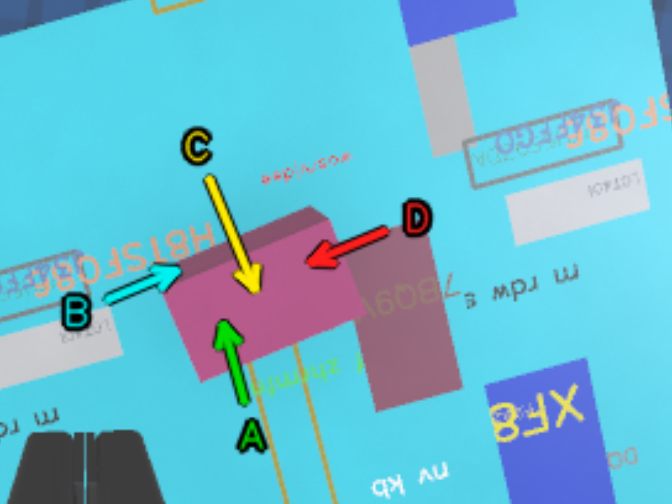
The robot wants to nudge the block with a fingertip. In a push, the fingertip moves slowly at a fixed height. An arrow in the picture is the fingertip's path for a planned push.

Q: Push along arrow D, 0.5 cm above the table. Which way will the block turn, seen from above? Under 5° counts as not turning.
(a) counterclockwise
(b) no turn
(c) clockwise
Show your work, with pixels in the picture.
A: The push goes from (384, 231) to (312, 261).
In the picture, it goes mostly left.
The center of mass is at (256, 291). Projected to the push's height, it's at (252, 286).
The push's line passes through the center of mass.
Pushing left, through the center of mass, slides it with almost no turn.
Answer: b
